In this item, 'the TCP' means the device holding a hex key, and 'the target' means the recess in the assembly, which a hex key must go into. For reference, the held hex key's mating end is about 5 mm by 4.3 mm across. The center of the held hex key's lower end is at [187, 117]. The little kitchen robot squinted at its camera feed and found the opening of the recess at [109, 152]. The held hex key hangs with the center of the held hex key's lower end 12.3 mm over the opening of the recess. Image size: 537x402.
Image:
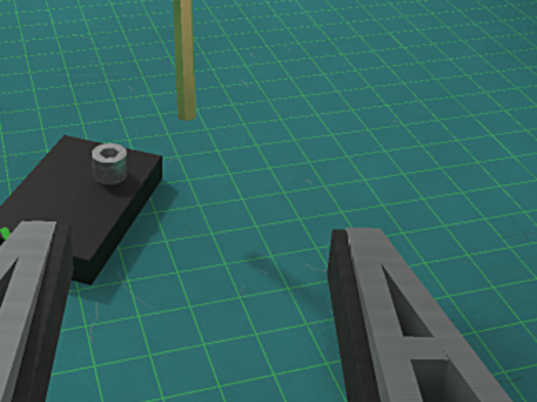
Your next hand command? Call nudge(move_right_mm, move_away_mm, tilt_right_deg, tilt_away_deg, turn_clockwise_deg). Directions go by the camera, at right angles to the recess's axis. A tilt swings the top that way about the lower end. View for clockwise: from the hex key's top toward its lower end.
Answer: nudge(-20.1, 3.1, 2, -10, 9)

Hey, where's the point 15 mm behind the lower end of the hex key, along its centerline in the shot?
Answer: [185, 61]

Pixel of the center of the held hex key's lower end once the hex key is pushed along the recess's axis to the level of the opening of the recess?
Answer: [186, 158]

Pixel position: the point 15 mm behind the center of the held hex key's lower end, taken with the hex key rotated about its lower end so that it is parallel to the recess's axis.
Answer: [187, 65]
